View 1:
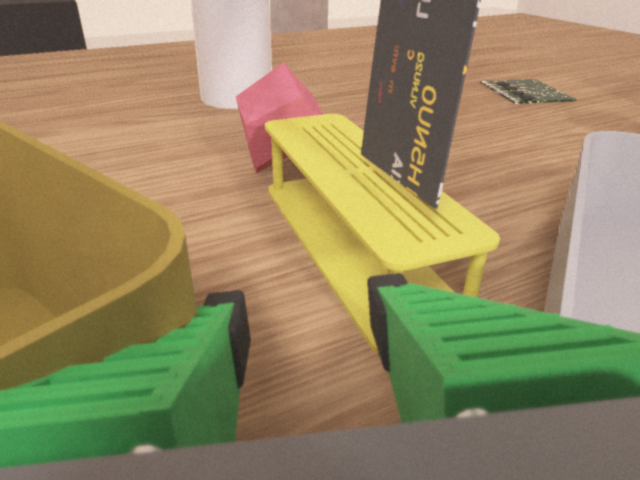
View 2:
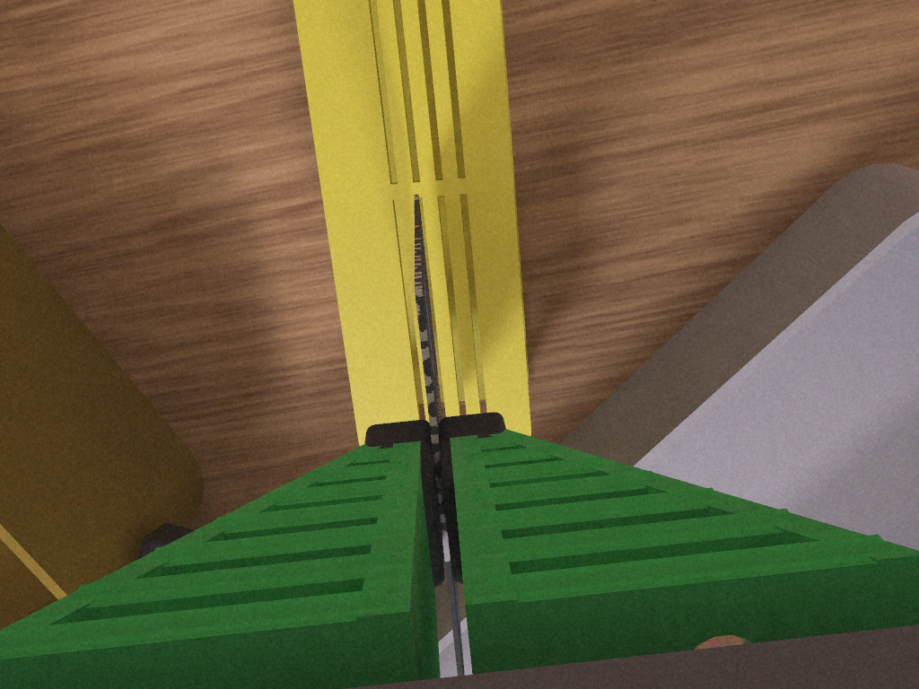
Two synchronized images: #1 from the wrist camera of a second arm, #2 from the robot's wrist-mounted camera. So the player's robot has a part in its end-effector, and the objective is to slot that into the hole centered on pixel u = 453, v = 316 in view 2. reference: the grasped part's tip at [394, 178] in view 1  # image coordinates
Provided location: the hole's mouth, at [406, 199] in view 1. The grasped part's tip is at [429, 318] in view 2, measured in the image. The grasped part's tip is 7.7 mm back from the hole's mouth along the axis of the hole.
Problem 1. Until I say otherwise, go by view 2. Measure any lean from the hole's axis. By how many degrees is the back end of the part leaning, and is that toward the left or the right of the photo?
5°, toward the right.

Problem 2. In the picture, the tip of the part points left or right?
left
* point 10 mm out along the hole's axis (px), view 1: [409, 173]
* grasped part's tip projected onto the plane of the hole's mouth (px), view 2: [432, 307]
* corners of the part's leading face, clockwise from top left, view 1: [361, 156], [363, 155], [435, 207], [432, 207]

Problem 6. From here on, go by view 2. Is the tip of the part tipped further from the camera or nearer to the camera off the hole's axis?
further
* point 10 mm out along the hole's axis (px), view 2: [450, 330]
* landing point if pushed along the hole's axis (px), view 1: [392, 198]
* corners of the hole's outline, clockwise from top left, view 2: [437, 199], [444, 199], [467, 422], [460, 422]
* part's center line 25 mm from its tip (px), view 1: [406, 106]
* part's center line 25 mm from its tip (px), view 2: [432, 353]

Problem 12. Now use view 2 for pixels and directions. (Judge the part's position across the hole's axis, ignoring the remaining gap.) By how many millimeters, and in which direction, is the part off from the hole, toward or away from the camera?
0.8 mm toward the camera

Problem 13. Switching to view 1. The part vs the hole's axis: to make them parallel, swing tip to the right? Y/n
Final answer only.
yes

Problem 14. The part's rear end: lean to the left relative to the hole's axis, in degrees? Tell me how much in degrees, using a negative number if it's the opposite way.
-4
